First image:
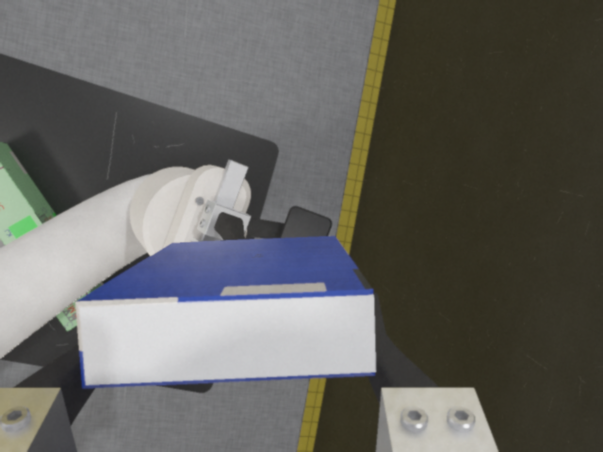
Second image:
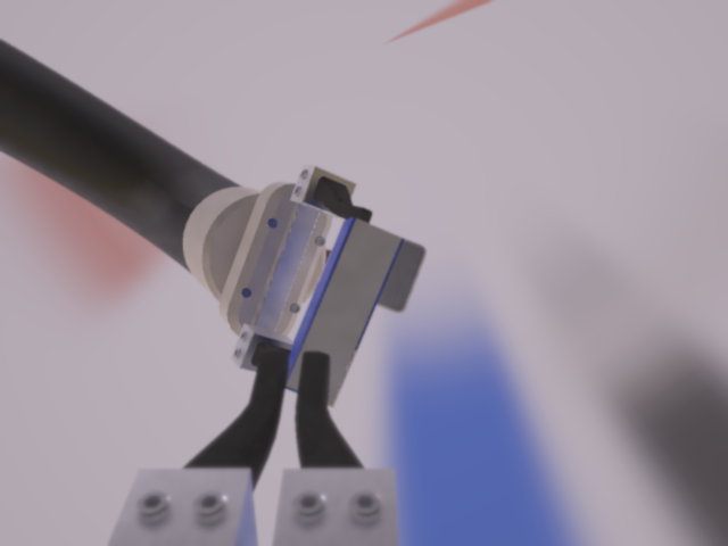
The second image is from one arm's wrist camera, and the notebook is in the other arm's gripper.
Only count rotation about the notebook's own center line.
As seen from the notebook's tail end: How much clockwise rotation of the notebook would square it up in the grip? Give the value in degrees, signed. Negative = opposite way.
2
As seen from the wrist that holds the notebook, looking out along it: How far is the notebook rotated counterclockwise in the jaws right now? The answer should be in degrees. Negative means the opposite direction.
2
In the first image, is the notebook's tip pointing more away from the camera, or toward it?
away
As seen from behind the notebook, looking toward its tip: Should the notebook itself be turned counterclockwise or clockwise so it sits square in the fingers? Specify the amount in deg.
clockwise, 2°
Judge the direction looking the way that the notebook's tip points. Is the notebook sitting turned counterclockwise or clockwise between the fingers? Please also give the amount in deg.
counterclockwise, 2°
